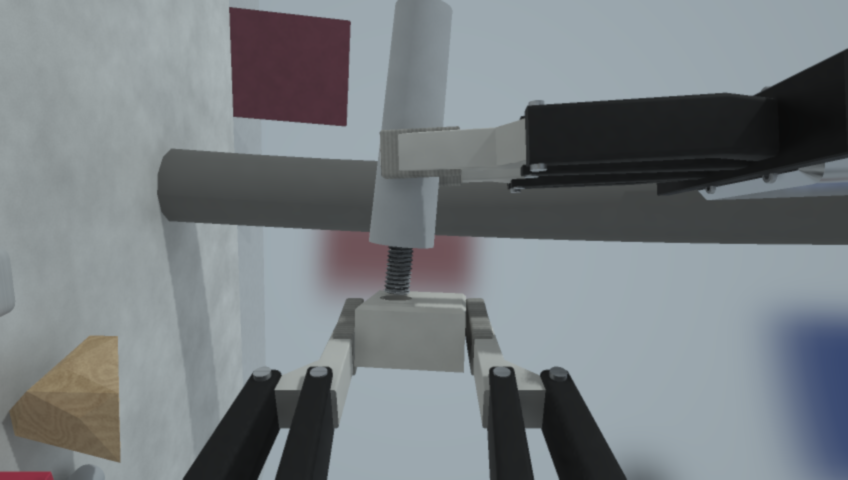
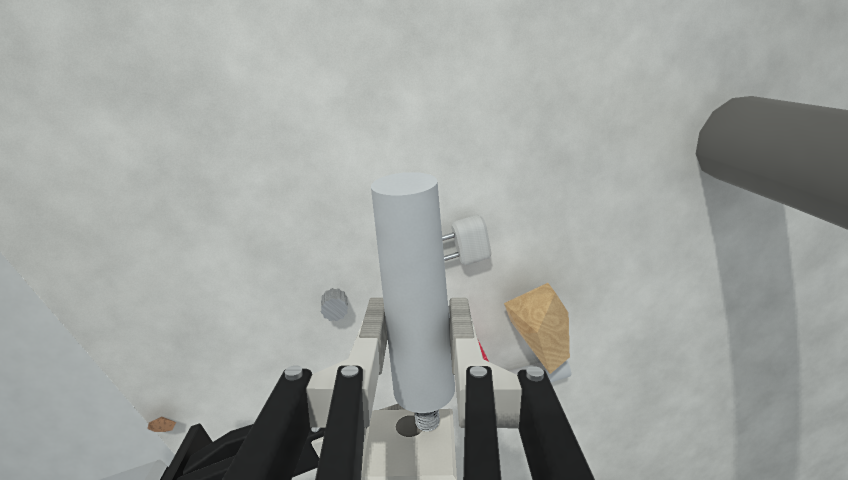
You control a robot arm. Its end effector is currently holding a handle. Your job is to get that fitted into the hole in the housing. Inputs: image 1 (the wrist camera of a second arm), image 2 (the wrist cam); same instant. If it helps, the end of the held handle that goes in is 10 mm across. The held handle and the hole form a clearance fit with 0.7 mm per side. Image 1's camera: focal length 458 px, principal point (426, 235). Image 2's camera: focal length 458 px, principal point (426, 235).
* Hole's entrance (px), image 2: (409, 425)
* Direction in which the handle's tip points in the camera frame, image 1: [-0.10, 0.99, 0.07]
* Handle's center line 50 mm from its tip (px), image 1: (409, 156)
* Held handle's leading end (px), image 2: (427, 422)
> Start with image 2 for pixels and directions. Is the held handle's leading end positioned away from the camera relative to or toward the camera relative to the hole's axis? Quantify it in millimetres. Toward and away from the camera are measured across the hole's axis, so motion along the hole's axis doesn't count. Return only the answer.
Away, 0.4 mm
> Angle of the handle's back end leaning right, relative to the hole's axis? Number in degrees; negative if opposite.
-2
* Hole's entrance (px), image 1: (396, 297)
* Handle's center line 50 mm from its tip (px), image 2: (417, 321)
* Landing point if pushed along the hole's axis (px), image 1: (396, 294)
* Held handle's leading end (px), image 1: (396, 292)
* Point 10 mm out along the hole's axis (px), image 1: (396, 269)
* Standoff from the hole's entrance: 1.0 mm
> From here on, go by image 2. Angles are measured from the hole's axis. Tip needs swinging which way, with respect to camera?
Toward the camera.
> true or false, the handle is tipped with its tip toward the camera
false
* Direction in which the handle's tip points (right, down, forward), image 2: [0.07, 0.89, 0.44]
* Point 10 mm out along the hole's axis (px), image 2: (408, 406)
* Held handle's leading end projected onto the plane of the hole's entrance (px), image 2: (427, 423)
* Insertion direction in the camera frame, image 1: [-0.03, 1.00, 0.03]
